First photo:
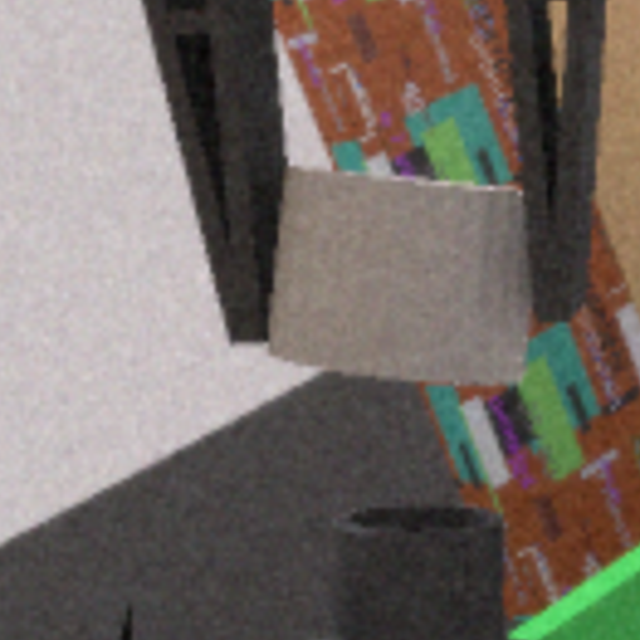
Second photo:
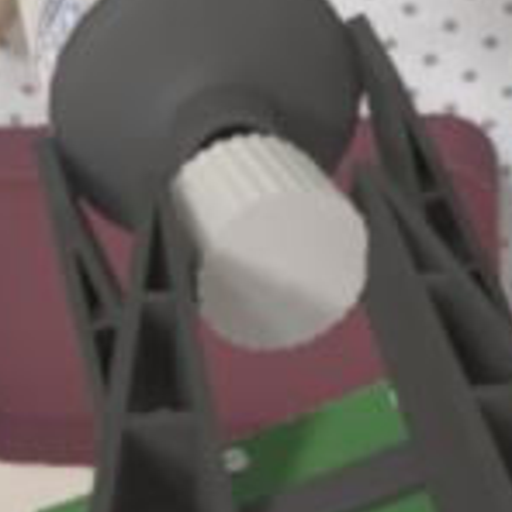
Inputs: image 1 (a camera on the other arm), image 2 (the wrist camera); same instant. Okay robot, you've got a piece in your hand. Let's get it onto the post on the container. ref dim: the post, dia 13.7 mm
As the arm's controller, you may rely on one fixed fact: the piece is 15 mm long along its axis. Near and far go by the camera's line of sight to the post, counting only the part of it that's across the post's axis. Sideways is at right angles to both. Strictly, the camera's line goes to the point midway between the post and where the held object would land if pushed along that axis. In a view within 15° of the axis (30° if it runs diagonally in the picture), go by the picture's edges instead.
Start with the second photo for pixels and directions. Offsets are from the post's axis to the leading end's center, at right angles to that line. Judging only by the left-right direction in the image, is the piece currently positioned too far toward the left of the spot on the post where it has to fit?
Yes
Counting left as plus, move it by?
-2 mm
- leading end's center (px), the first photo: (394, 365)
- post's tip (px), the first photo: (418, 517)
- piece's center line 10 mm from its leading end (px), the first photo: (408, 240)
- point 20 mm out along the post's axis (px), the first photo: (417, 267)
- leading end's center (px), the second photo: (242, 213)
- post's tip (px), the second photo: (235, 164)
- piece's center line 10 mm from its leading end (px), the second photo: (271, 252)
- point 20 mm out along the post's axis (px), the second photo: (272, 243)
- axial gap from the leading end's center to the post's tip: 12 mm
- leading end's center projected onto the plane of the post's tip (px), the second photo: (221, 166)
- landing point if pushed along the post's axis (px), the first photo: (395, 517)
